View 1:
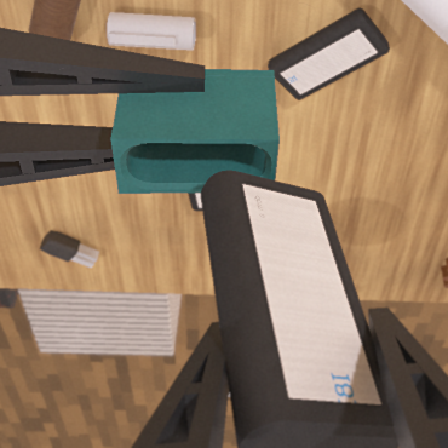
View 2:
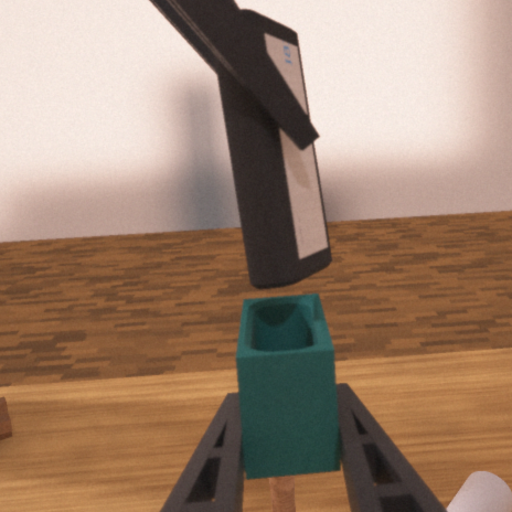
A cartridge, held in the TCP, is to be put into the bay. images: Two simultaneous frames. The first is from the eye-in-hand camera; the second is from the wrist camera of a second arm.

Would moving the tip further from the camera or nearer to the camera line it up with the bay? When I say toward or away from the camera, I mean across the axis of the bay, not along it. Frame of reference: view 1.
Nearer
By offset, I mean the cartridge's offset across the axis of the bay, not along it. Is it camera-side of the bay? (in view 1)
No.
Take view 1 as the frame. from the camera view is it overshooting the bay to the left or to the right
to the right
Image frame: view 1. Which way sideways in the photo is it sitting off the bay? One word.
right
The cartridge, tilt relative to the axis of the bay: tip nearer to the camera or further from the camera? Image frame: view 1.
Further
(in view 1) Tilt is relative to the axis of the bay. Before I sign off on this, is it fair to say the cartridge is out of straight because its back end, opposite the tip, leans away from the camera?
No
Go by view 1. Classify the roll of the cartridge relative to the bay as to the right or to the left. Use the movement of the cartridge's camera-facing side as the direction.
Right
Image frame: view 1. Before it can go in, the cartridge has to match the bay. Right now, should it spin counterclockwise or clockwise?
counterclockwise
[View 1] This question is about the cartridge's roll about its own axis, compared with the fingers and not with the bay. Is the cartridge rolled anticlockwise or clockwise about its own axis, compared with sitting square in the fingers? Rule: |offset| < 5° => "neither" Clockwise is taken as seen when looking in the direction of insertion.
Clockwise
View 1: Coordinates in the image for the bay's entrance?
[197, 167]
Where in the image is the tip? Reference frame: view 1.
[263, 195]
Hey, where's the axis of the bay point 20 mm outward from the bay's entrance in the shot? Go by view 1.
[194, 240]
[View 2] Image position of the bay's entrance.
[282, 321]
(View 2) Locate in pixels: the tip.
[294, 276]
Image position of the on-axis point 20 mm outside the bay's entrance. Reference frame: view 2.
[276, 226]
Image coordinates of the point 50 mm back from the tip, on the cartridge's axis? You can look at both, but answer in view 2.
[260, 58]
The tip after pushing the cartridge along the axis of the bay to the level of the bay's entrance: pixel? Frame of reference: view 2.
[296, 298]
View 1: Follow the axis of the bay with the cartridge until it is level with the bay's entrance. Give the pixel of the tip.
[262, 177]
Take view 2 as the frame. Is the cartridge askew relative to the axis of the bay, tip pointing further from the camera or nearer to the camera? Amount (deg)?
Nearer, 7°
